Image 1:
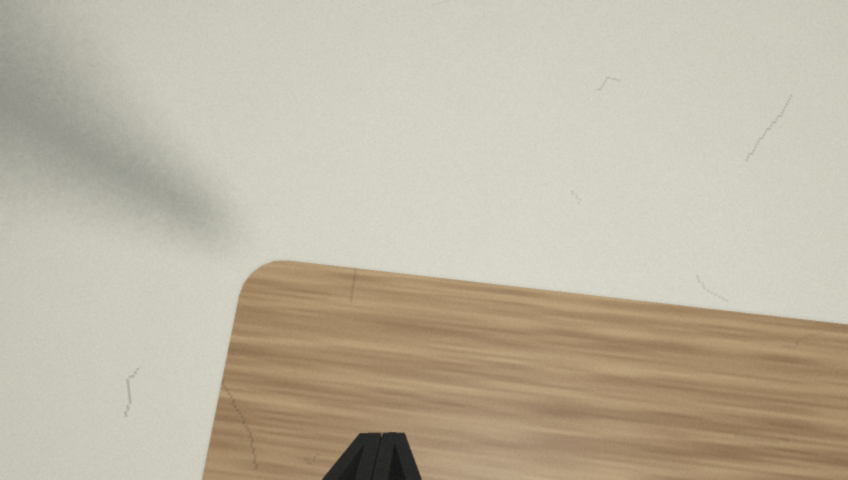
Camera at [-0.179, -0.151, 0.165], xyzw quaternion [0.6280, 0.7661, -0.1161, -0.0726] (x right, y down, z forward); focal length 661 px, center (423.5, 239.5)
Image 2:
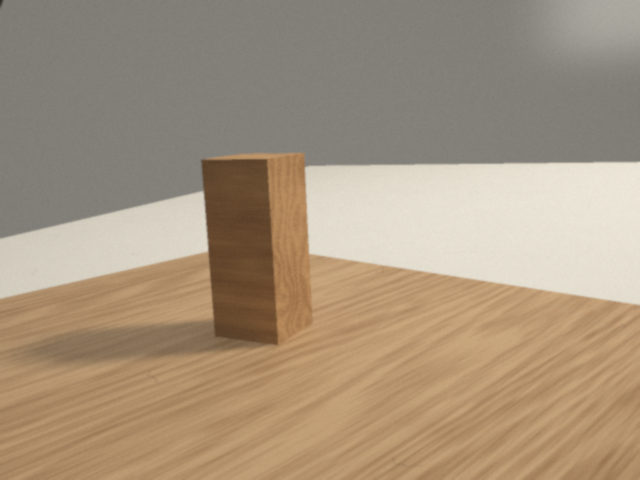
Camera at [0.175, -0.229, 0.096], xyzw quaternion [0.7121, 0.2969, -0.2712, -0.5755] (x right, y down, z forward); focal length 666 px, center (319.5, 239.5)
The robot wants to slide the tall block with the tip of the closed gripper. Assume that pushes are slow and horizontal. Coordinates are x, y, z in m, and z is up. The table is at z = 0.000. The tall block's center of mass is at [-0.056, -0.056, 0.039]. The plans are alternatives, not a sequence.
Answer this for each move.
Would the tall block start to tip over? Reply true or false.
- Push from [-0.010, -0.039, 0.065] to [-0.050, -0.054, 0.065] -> true
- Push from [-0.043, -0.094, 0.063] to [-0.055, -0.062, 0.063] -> true
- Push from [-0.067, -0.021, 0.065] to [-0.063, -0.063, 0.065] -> true
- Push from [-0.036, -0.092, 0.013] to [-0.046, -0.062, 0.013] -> false
